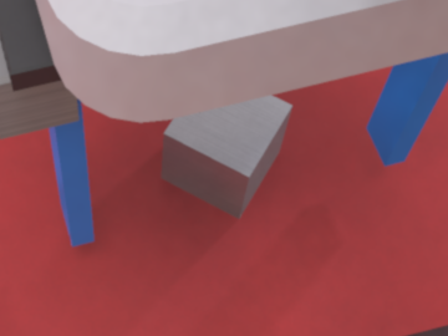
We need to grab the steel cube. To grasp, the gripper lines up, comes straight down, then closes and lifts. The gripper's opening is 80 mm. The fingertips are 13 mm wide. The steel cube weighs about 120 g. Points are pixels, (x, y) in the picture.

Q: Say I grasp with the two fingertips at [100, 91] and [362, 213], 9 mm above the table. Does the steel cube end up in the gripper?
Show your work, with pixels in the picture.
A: Way in: clear.
The fingers overlap it by 16 mm from their tips.
Width at the pads: 24 mm
Once gripped, the pads press on it head-on.
Weight: about 120 g
Center of mass: [224, 143], 0 mm horizontally from the middle of where it's gripped
The pads can hold that.
Answer: Yes.
